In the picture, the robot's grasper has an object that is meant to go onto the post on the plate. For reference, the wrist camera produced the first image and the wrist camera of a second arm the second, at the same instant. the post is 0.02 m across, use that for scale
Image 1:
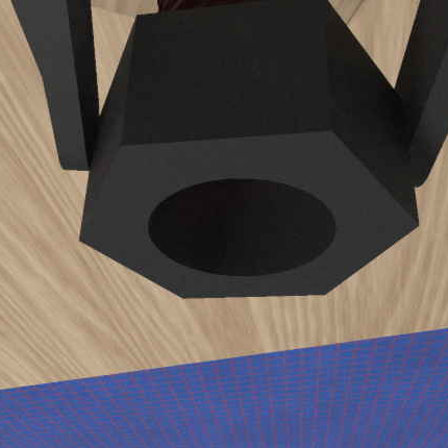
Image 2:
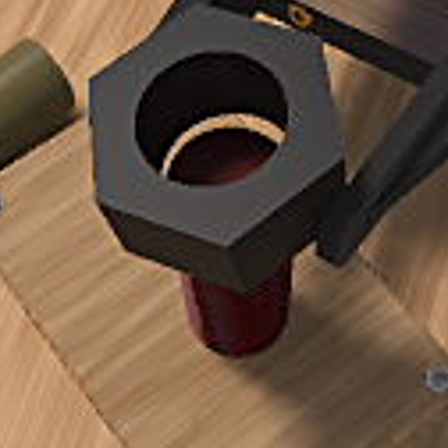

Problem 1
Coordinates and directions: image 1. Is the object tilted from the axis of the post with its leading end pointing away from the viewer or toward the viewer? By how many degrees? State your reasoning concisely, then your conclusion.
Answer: If it were straight, the object would be seen about 45° from end-on
It's seen about 49° from end-on
Its rear end leans 49 - 45 = 4° away from the viewer, so its leading end points toward the viewer
Answer: Toward, 4°
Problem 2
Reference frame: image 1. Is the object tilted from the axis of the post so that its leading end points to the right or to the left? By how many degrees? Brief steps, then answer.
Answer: Leading end at (242, 112)
10 mm back along its center line: (241, 180)
If it were straight, that would be at (251, 176)
The difference has a component of 10.1 px to the left
At about 8.91 px/mm, that's 10.1 / 8.91 = 1.1 mm
Its rear end leans asin(1.1 / 10) = 6° that way, so its leading end points to the right
Answer: Right, 6°
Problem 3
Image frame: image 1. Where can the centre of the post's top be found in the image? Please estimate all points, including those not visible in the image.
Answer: (241, 99)
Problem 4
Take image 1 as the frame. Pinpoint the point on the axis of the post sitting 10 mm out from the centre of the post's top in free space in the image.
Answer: (249, 161)
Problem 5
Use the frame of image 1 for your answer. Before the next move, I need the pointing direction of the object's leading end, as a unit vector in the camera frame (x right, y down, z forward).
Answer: [0.06, -0.89, 0.45]
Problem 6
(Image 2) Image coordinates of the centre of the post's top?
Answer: (230, 181)
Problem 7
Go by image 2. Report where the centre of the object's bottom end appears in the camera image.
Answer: (230, 175)
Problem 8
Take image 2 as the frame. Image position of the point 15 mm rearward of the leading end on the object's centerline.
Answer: (212, 124)
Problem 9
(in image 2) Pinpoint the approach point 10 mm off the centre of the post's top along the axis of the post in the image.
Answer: (229, 148)
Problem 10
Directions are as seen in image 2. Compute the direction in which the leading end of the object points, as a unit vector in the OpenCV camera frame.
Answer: [0.03, 0.47, 0.88]
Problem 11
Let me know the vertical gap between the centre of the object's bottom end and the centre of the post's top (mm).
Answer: 2.2 mm
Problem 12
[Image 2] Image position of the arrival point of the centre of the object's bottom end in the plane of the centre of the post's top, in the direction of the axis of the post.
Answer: (230, 182)
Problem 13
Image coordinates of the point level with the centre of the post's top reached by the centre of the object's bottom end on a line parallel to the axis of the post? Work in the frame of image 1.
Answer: (241, 99)
